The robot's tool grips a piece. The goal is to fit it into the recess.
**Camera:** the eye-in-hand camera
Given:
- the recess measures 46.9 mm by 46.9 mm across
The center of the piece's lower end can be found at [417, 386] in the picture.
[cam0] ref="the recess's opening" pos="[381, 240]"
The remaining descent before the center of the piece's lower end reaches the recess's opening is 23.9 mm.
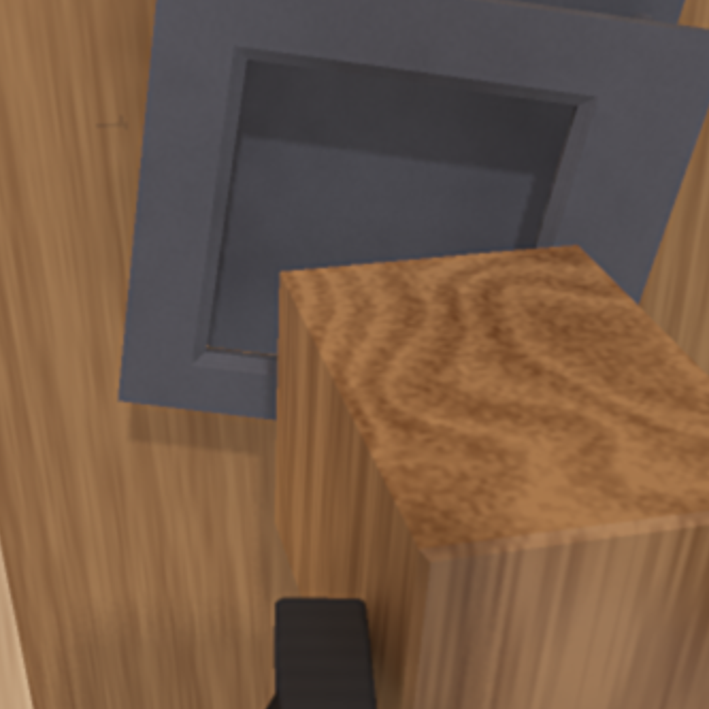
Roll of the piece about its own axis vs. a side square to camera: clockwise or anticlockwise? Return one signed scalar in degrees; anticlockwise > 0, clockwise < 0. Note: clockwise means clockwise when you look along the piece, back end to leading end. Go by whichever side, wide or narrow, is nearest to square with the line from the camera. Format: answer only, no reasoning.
-30

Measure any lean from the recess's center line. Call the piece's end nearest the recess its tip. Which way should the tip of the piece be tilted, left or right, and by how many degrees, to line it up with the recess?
Right, 11 degrees

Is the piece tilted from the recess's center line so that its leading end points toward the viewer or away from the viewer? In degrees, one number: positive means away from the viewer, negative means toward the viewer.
-4

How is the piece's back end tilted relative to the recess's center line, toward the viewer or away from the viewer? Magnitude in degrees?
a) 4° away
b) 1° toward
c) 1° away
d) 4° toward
a

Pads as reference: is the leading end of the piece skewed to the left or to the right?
Left

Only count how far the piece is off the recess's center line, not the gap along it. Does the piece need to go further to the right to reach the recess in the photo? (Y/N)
N

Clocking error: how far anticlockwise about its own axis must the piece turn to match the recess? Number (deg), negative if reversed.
-8

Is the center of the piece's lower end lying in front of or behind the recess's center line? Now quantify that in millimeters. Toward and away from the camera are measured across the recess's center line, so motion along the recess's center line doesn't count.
Behind, 11.2 mm
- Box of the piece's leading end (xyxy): [279, 248, 567, 512]
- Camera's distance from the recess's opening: 18.1 cm
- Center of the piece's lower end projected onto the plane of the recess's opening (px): [399, 304]
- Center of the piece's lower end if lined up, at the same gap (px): [397, 316]
